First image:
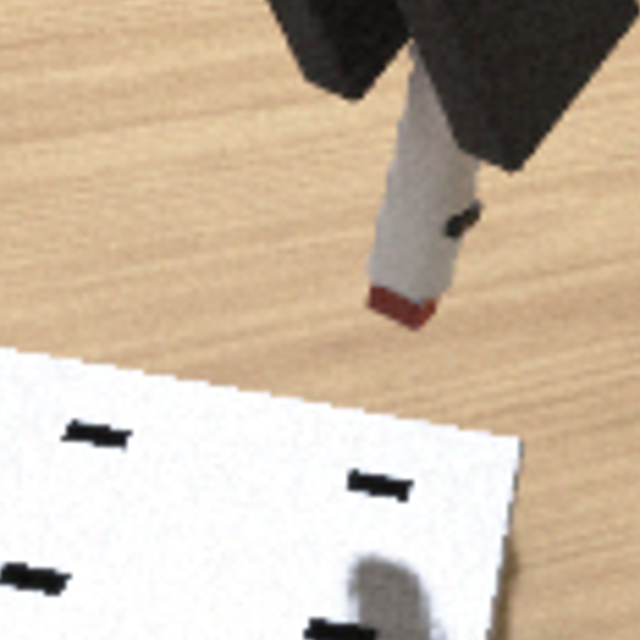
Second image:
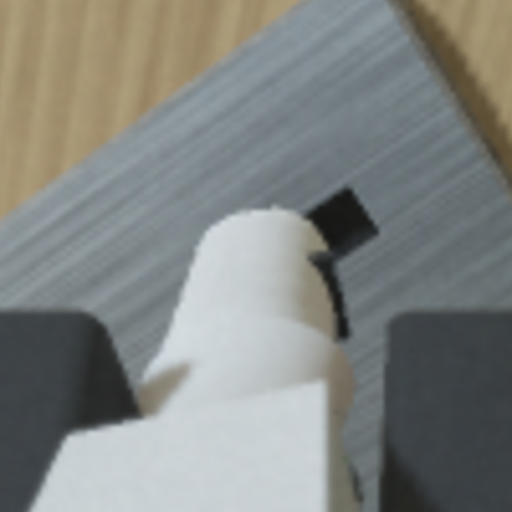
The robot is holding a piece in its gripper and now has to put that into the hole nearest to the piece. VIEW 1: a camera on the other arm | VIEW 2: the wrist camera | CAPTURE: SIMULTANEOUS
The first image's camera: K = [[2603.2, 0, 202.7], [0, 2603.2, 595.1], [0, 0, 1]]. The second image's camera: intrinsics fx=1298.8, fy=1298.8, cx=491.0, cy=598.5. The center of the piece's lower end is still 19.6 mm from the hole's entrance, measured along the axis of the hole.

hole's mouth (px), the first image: (379, 485)
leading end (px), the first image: (400, 312)
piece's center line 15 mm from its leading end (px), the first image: (429, 189)
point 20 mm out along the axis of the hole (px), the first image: (404, 321)
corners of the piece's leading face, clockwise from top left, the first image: (365, 307), (383, 293), (434, 317), (416, 332)
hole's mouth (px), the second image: (330, 232)
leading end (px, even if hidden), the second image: (268, 258)
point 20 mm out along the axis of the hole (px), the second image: (298, 286)
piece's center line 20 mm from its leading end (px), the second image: (255, 342)
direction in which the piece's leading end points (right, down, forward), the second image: [-0.11, -0.47, 0.88]
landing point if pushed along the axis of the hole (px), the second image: (304, 209)
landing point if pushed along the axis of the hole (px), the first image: (375, 471)

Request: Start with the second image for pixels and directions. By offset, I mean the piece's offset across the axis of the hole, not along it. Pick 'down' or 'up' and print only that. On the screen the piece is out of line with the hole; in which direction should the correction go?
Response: down

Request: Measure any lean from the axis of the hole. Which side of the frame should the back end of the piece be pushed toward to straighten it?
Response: Left

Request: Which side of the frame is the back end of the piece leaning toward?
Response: Right

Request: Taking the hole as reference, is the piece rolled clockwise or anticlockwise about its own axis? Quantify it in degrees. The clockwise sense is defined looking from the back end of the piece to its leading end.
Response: 21.8° clockwise

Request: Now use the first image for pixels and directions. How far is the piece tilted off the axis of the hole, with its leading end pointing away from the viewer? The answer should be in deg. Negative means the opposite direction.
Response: 5.2

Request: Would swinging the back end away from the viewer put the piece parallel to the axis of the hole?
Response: yes
